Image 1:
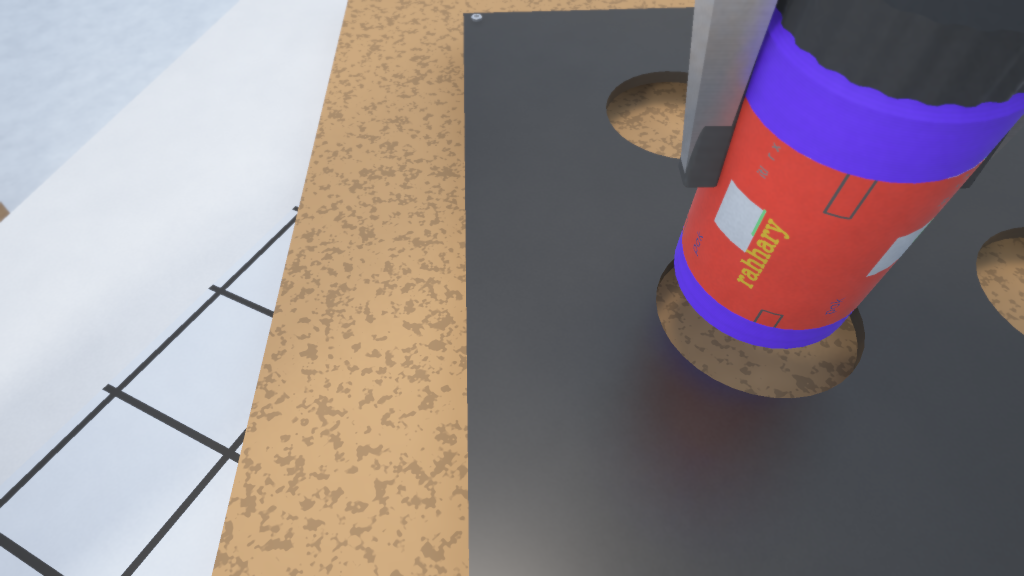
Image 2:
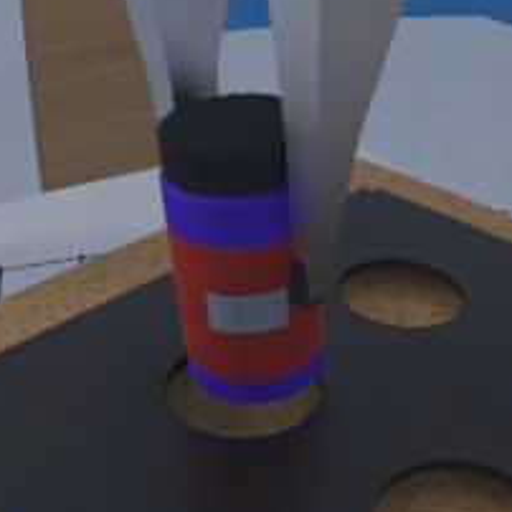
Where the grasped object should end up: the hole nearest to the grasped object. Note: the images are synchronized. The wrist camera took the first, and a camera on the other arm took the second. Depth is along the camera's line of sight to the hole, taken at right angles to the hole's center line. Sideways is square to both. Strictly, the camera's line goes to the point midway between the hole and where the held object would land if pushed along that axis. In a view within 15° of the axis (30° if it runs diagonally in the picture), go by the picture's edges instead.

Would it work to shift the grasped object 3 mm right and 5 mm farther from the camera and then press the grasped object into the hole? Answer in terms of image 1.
No. That move goes the wrong way. Swing the grasped object's upper end 4° left and 5° farther from the camera, pivoting on its lower end. Shift the grasped object 3 mm right and 5 mm closer to the camera. Then slide it straight in.

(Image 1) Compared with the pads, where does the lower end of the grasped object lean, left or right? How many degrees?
1° left
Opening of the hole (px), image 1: (757, 310)
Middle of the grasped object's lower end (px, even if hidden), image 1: (759, 276)
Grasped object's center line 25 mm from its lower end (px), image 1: (796, 212)
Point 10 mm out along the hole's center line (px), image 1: (769, 284)
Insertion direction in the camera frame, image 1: [0.00, 0.65, 0.76]
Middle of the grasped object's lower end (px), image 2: (257, 361)
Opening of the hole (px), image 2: (243, 384)
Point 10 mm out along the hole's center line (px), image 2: (243, 359)
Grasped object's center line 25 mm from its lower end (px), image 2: (251, 300)
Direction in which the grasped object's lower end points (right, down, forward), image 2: [0.06, 0.73, 0.68]
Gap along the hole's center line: 6 mm
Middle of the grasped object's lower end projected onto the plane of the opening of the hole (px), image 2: (256, 377)
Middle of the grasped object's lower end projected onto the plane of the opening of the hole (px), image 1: (752, 292)

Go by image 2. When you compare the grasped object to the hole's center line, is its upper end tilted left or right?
Left

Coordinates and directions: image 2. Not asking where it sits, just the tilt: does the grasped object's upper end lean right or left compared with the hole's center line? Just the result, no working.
Left

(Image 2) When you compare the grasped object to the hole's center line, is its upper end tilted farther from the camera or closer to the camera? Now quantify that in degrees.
5° closer

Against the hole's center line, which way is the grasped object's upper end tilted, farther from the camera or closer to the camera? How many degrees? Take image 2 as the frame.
5° closer
